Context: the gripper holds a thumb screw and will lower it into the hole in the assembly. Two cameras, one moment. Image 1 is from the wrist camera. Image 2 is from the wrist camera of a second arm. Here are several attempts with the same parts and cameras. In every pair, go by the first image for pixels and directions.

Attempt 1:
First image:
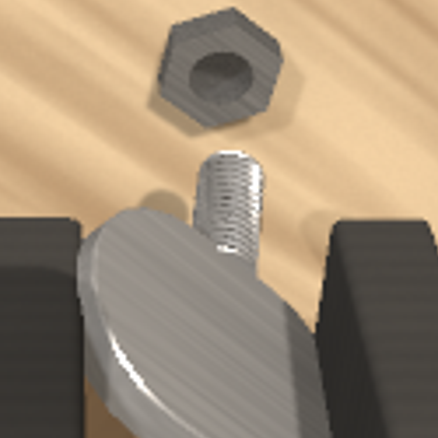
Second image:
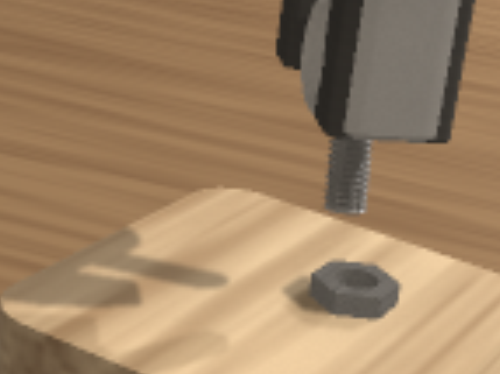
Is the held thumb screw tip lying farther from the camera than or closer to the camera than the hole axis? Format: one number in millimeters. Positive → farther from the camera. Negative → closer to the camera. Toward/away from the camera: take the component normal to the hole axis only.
4.3
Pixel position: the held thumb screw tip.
[231, 173]

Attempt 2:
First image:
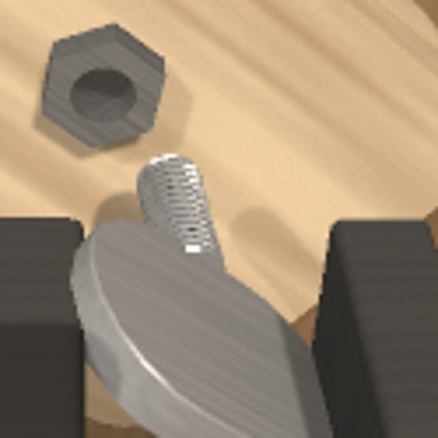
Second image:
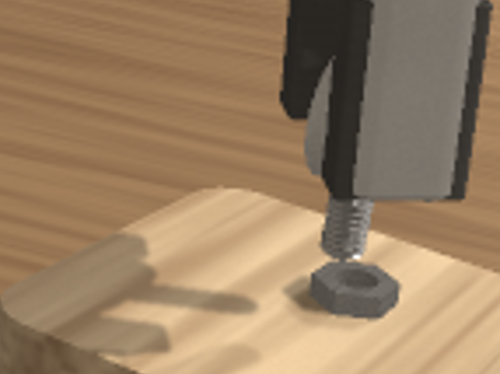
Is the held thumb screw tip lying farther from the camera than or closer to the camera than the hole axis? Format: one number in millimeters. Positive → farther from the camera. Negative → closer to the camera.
6.6
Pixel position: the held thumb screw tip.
[168, 179]

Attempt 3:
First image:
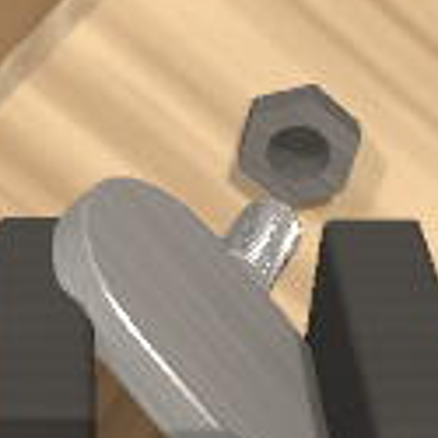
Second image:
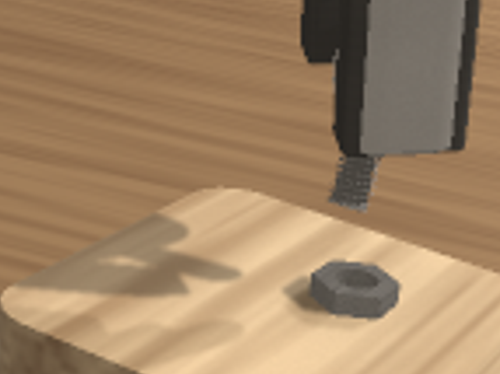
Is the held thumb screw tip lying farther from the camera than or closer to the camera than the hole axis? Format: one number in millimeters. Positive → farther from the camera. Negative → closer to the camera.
2.8
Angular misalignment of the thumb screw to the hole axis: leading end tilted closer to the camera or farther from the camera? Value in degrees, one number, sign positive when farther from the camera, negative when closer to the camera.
12
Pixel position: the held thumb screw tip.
[270, 228]

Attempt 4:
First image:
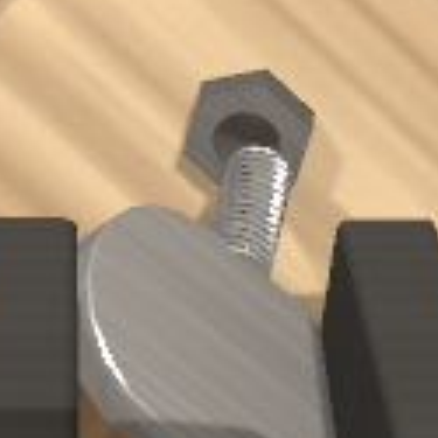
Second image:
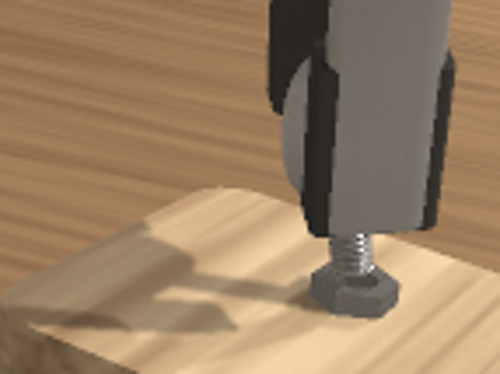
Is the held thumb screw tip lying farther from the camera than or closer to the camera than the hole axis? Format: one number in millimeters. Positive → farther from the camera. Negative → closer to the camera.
1.6
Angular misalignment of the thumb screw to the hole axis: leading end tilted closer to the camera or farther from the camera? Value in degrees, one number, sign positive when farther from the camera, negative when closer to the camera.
-11
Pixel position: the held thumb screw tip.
[260, 169]

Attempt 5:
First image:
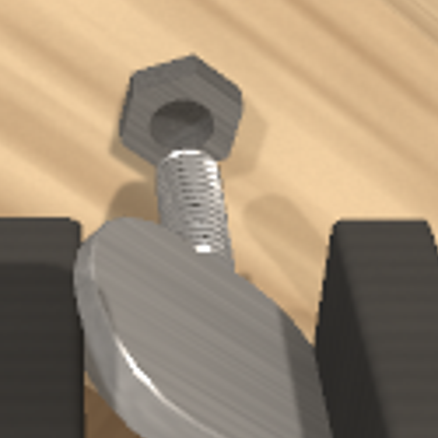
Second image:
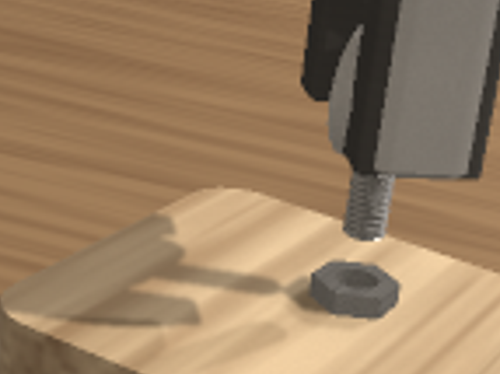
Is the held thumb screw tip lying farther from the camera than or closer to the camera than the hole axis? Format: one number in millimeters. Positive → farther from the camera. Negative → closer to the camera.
0.0
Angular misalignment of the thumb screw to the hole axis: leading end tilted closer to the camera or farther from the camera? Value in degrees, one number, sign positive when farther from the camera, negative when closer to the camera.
0
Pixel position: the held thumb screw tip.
[187, 172]
